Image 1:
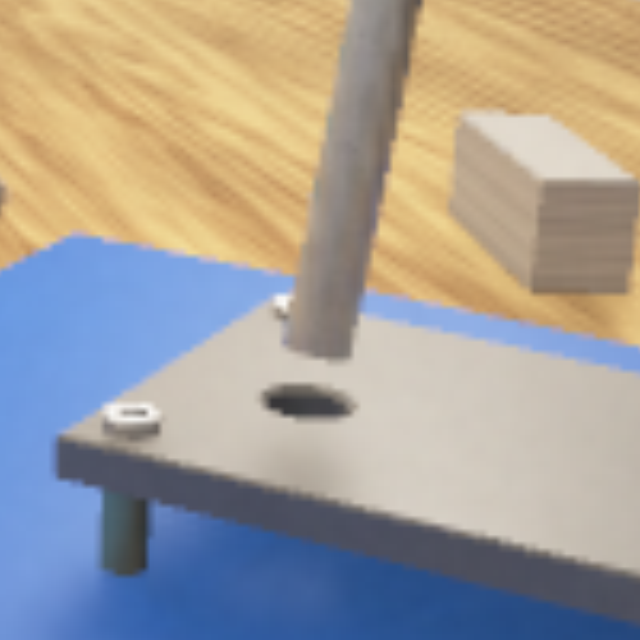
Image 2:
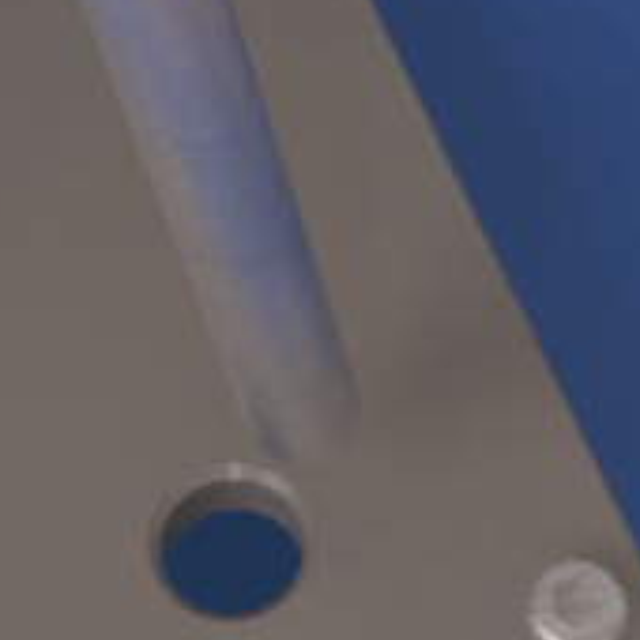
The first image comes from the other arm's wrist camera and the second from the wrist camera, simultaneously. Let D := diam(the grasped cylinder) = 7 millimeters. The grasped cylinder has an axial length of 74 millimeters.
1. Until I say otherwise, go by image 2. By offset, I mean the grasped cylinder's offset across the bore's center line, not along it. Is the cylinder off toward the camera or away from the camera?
away from the camera
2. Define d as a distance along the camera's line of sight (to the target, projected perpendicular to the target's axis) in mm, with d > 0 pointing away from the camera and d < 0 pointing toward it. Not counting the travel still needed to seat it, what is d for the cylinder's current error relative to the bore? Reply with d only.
4.0
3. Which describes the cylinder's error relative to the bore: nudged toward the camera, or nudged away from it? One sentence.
It's nudged away from the camera.
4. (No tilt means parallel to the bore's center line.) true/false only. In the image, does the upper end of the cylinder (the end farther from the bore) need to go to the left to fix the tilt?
false
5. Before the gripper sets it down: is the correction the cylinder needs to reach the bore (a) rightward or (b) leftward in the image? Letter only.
b
